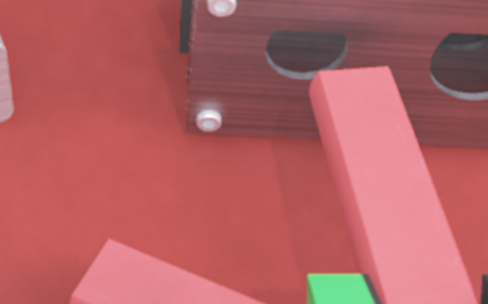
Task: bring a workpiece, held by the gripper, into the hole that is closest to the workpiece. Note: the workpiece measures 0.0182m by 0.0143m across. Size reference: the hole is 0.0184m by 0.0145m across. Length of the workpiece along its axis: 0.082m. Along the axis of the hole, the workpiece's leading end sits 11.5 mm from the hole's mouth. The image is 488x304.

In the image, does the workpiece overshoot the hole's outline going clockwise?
No.
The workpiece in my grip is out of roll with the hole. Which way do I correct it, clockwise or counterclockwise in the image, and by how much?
Clockwise, by 4°.
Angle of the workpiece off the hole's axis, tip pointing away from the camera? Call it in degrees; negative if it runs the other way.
-1
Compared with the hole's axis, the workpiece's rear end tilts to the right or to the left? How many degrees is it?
6° right
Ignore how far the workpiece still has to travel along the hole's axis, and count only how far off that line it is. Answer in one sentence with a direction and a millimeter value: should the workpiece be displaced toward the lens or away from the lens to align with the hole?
It should be displaced 2.4 mm toward the lens.
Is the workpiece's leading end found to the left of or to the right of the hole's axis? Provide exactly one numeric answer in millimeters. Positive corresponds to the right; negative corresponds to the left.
8.4
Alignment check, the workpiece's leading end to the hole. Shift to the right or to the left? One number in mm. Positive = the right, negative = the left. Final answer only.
-8.4
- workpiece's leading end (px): x=350, y=86
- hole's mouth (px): x=306, y=49
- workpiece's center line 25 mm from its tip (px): x=379, y=174
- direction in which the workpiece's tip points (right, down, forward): [-0.11, -0.71, 0.69]
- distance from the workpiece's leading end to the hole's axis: 8.8 mm
